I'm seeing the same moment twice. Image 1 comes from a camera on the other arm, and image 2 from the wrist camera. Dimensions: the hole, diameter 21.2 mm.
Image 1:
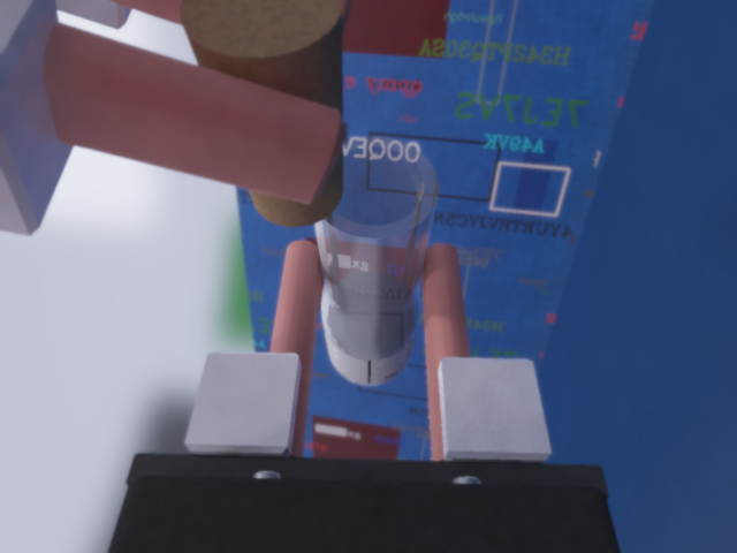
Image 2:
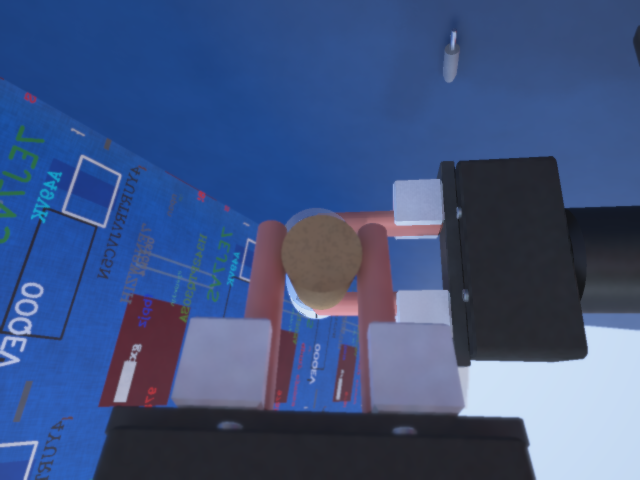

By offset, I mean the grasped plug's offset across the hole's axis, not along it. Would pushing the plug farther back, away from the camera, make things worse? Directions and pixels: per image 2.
No
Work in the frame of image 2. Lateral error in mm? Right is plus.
1.7 mm
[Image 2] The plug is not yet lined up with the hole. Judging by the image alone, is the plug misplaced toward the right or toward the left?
Toward the right
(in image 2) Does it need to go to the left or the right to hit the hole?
left
